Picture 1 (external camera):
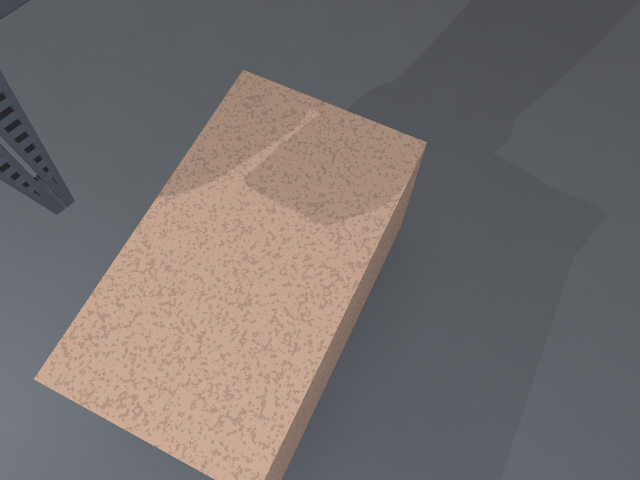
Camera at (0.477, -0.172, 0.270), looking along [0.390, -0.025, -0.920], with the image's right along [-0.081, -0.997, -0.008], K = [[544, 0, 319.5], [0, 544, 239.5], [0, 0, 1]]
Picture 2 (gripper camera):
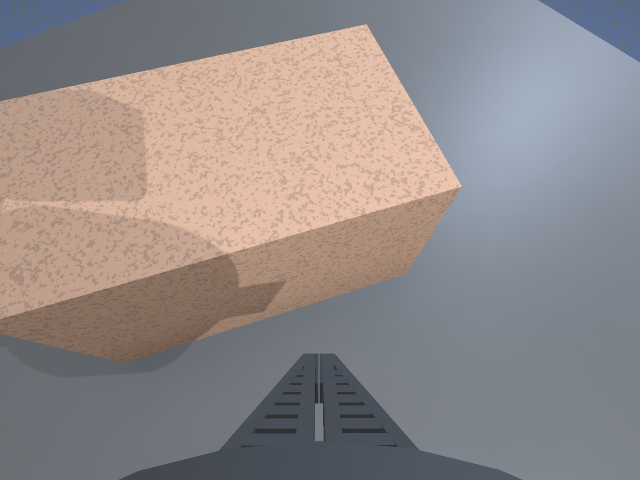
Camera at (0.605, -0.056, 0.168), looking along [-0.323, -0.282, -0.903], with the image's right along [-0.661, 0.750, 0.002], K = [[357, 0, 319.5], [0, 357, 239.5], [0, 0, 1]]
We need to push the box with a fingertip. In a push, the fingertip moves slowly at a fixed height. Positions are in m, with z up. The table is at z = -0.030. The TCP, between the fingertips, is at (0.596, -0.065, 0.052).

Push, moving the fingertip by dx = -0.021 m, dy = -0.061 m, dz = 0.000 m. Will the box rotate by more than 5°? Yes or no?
No
